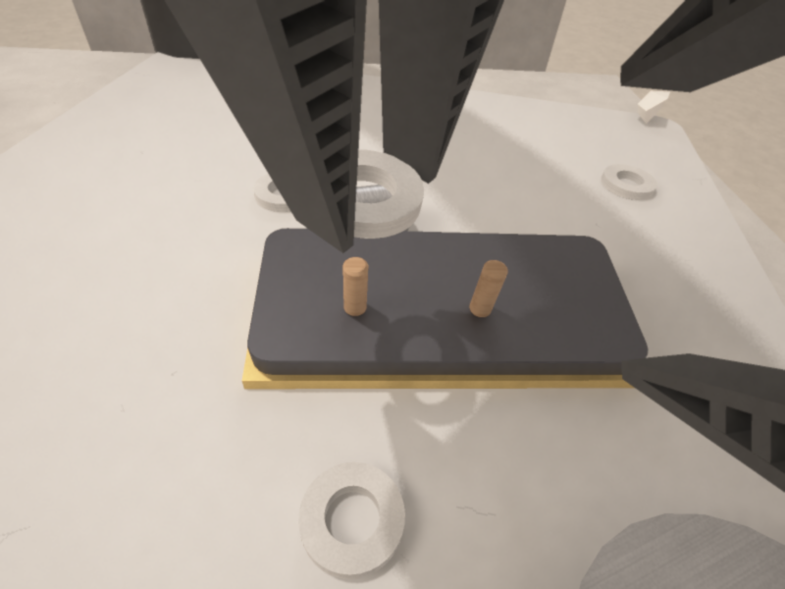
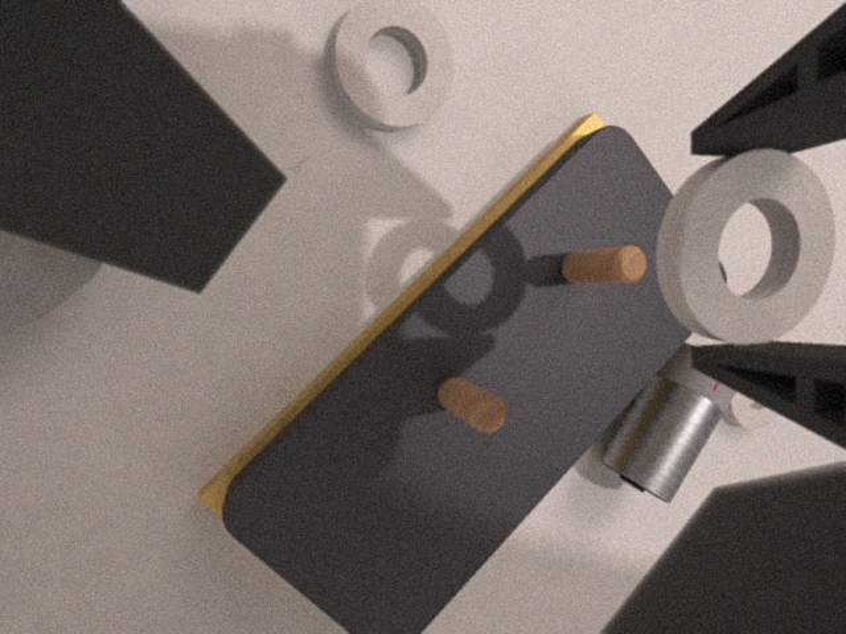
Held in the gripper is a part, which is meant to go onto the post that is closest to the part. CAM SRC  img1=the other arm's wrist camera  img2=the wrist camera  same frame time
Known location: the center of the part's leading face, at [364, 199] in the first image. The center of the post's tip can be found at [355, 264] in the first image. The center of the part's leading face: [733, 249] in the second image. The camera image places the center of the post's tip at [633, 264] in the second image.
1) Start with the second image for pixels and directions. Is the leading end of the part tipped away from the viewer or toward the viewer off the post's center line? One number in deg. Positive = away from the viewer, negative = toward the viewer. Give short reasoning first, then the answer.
If it were straight, the part would be seen about 46° from end-on
It's seen about 45° from end-on
Its back end leans 46 - 45 = 1° toward the viewer, so its leading end points away from the viewer
Answer: 1

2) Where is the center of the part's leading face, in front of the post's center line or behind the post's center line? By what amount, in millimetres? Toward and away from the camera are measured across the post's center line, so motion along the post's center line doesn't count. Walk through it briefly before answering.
The second image: leading end at [733, 249], post at [633, 264]
The first image: leading end at [364, 199], post at [355, 264]
Let g be the gap along the axis, d the offset away from the second image's camera, and s the offset downward in the second image
s ≈ -1.4 mm
In the second image it looks 16.9 mm out along the axis: 0.6 g + 0.8 d + 0.01 s = 16.9
In the first image it looks 2.3 mm across the axis (right is positive): -0.78 d + 0.63 s = 2.3
Solving: g = 33.6 mm, d = -4.1 mm
Answer: 4.1 mm in front

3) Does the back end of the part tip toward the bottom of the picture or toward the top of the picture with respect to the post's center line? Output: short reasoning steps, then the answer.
Leading end at [733, 249]
10 mm back along its center line: [783, 250]
If it were straight, that would be at [783, 245]
The difference has a component of 4.3 px toward the bottom of the picture
At about 6.19 px/mm, that's 4.3 / 6.19 = 0.7 mm
Its back end leans asin(0.7 / 10) = 4° that way, so its leading end points toward the top of the picture
Answer: Down

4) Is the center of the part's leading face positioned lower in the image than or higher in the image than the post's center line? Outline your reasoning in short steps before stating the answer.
Leading end at [733, 249], post at [633, 264]
Gap along the axis ≈ 33.5 mm
Pushed straight on, it lands at [618, 259]
Its miss has a component of 5.8 px toward the top of the picture
Scale that way ≈ 4.16 px/mm
Offset = 5.8 / 4.16 = 1.4 mm
Answer: Higher
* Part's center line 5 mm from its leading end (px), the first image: [366, 185]
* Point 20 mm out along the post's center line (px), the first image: [356, 223]
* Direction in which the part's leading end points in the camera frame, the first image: [-0.12, 0.63, 0.76]
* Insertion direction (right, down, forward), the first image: [-0.07, 0.60, 0.80]
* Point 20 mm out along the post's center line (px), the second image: [695, 259]
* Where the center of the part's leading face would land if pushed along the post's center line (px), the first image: [362, 272]

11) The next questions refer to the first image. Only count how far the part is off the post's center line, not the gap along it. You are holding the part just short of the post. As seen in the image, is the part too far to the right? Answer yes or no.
Yes

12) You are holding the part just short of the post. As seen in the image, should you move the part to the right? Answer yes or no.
No
